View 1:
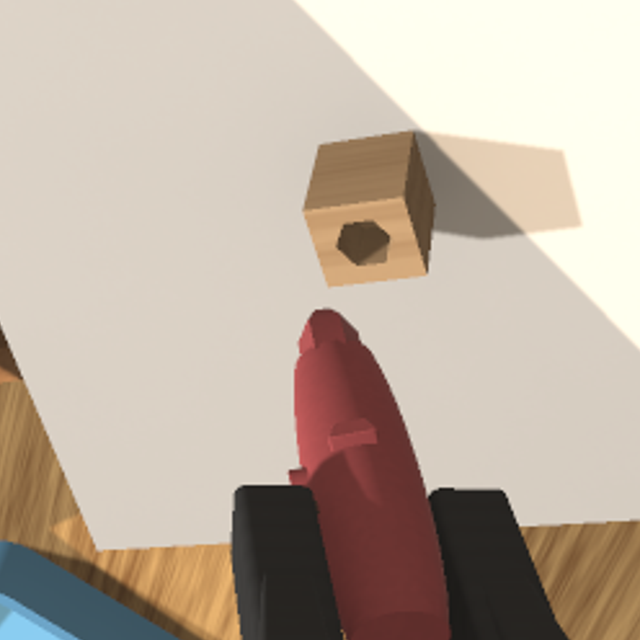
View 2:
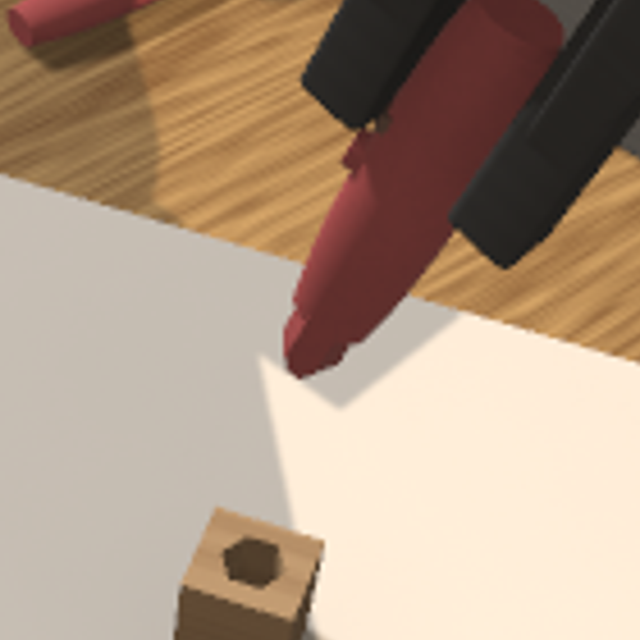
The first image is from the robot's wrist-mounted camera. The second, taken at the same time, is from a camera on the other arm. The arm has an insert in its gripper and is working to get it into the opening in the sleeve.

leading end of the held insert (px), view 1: (323, 319)
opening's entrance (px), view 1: (364, 243)
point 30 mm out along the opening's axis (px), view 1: (330, 430)
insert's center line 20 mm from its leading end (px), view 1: (354, 450)
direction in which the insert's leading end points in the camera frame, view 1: [0.01, -0.35, 0.94]
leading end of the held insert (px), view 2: (297, 367)
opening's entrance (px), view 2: (253, 562)
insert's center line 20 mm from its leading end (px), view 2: (393, 216)
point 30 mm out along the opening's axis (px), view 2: (292, 340)
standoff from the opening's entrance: 21 mm
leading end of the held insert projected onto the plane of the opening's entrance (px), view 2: (270, 517)
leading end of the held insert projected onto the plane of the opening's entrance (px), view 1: (348, 199)

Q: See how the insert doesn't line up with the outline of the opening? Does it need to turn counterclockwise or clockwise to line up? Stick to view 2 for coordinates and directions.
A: counterclockwise

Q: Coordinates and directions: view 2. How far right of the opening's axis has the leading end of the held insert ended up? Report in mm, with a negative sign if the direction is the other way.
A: 1

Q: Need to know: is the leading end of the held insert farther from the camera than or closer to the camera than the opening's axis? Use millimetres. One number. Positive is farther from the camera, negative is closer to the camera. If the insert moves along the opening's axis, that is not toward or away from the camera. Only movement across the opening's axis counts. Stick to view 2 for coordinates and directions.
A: 6

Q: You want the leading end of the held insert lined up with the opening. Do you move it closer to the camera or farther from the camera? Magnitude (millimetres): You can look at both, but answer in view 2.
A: 6 mm closer

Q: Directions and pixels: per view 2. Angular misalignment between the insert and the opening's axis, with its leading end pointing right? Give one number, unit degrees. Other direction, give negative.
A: -16

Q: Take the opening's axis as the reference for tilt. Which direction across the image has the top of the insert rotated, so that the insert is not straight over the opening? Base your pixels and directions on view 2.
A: Right

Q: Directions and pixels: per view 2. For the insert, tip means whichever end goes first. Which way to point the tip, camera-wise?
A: Toward the camera.

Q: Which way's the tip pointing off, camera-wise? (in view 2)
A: Away from the camera.

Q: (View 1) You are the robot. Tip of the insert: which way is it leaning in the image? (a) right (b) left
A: b

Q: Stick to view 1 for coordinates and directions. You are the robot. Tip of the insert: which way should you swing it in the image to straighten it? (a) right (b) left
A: a
